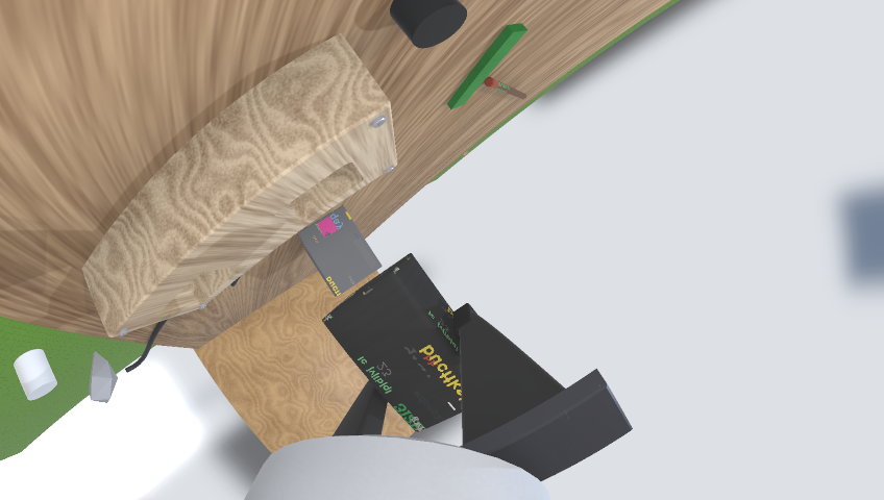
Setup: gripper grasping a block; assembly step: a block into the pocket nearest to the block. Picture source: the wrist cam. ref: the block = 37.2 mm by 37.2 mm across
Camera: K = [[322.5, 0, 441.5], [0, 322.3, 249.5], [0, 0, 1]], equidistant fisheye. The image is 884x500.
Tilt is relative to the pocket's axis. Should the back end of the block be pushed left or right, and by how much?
Left, 2°
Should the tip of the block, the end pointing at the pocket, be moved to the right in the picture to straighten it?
Yes
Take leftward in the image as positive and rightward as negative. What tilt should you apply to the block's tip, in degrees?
-2°
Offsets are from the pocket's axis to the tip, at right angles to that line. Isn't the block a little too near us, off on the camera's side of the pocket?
Yes
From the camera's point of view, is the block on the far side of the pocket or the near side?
The near side
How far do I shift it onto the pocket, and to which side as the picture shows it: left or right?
4 mm to the right
